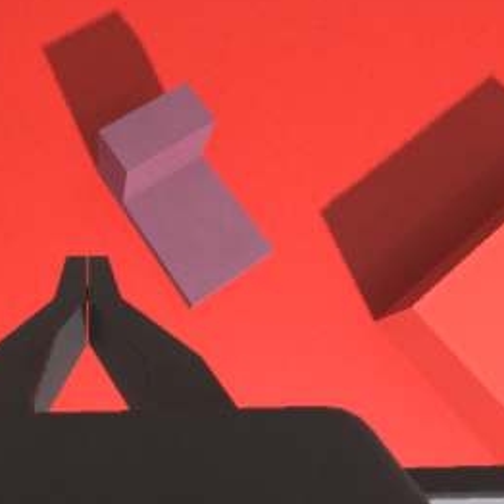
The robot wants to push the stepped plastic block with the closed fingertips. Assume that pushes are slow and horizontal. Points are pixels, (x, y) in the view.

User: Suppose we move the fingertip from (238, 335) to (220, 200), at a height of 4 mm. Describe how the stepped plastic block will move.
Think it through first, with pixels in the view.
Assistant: In the view, it goes mostly up.
The center of mass is at (167, 175). Projected to the push's height, it's at (164, 186).
The push's line passes right of the center of mass.
Pushing up, right of the center of mass, turns it counterclockwise.
Answer: It slides, and turns counterclockwise by about 25° (seen from above).
